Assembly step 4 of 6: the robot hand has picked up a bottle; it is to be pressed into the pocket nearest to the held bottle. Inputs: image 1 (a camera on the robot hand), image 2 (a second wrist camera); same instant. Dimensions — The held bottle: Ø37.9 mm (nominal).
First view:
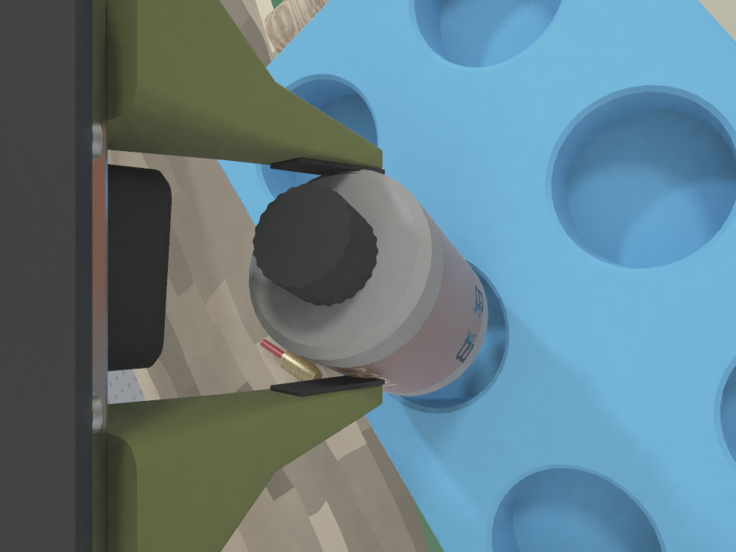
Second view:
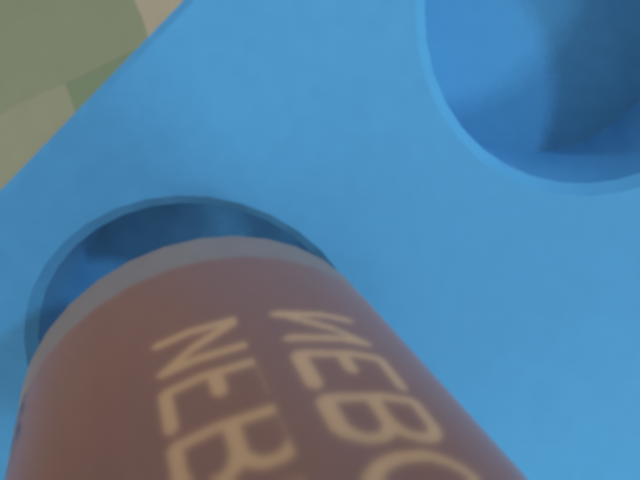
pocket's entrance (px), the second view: (196, 357)
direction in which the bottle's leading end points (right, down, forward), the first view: [0.38, 0.30, 0.87]
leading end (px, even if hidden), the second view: (215, 389)
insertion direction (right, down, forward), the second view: [-0.04, -0.34, 0.94]

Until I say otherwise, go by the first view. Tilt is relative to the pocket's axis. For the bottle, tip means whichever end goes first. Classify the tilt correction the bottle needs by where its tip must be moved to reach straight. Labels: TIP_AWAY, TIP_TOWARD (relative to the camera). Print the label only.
TIP_TOWARD

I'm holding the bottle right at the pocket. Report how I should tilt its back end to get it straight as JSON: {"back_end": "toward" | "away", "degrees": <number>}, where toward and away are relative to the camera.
{"back_end": "away", "degrees": 8}
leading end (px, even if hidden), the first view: (413, 320)
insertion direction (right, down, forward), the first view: [0.48, 0.00, 0.88]
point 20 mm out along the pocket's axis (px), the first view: (395, 338)
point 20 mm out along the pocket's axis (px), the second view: (160, 474)

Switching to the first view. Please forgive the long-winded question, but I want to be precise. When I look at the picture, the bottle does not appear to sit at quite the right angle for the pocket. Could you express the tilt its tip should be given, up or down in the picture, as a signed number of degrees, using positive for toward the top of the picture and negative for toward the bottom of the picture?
+16°

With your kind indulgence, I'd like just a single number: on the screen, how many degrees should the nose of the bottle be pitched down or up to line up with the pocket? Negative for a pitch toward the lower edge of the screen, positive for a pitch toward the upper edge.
+16°
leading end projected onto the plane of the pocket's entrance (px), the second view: (224, 349)

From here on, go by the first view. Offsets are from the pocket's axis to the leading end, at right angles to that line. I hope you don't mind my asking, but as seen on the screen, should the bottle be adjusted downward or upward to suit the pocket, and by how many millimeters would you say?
Downward, 3.6 mm

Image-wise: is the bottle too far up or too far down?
Too far up
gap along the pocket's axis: 8.5 mm
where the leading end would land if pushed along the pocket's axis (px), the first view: (427, 318)
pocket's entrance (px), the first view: (430, 332)
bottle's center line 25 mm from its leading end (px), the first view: (375, 291)
